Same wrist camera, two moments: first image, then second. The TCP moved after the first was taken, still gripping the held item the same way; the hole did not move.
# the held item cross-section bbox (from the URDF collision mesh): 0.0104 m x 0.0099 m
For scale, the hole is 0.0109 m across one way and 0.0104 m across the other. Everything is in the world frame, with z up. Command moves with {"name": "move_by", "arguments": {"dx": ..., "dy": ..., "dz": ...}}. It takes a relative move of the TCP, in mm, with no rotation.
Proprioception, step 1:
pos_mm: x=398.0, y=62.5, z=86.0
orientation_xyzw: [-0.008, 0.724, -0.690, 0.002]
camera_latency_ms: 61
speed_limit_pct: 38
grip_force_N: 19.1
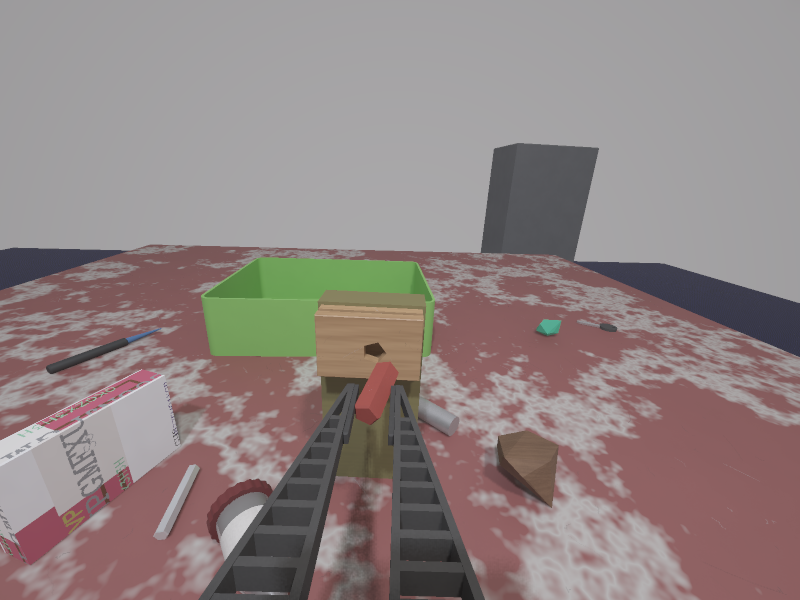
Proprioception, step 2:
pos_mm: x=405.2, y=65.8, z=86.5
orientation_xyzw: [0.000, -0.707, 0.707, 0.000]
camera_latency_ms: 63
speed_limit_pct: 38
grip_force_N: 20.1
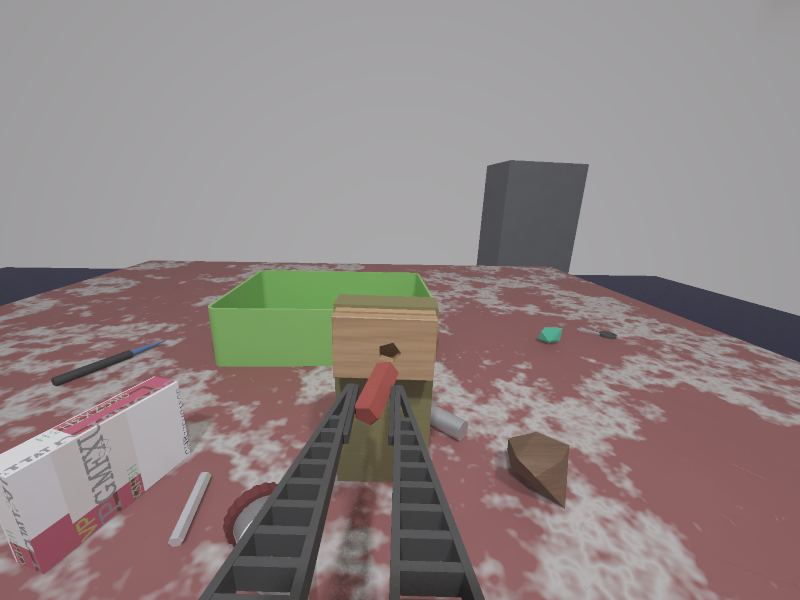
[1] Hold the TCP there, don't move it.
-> {"name": "move_by", "arguments": {"dx": 0.0, "dy": 0.0, "dz": 0.0}}
